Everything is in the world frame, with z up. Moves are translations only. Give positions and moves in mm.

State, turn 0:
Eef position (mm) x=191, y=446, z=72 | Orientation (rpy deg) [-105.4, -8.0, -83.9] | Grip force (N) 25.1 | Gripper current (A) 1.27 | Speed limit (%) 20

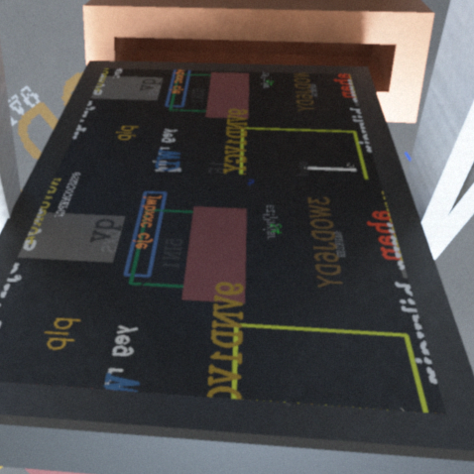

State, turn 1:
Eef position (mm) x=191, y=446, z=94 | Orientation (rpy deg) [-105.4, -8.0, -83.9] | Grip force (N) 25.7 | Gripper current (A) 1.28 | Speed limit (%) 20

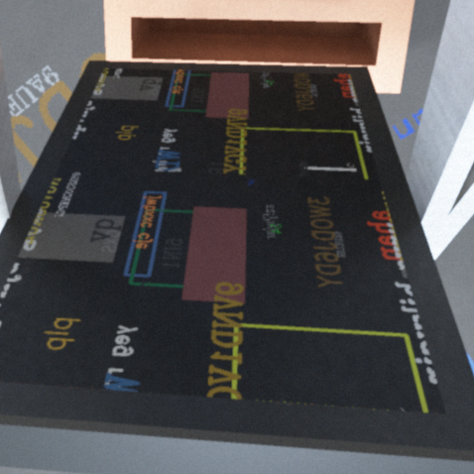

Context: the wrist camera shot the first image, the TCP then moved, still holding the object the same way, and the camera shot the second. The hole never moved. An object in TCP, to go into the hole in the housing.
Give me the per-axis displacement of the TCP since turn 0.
x=0, y=0, z=22
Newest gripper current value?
1.28 A
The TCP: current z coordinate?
94 mm
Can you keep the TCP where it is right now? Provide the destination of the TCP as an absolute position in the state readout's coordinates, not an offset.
x=191, y=446, z=94
